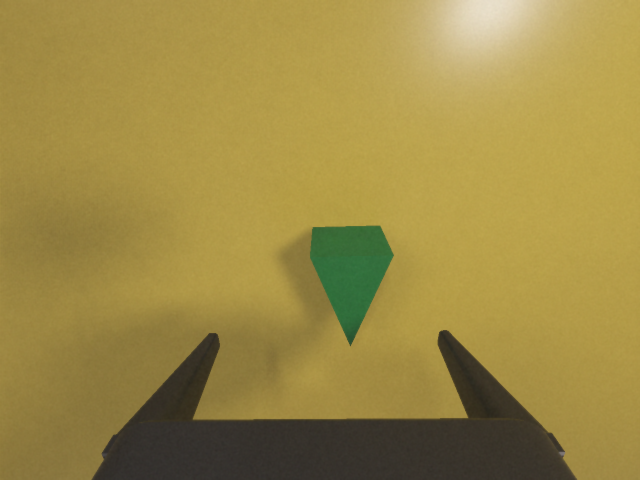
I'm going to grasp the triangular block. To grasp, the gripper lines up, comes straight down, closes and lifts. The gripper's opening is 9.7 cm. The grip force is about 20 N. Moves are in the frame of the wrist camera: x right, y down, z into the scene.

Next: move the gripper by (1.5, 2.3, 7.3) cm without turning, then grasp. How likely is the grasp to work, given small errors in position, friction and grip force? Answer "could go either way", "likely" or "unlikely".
unlikely
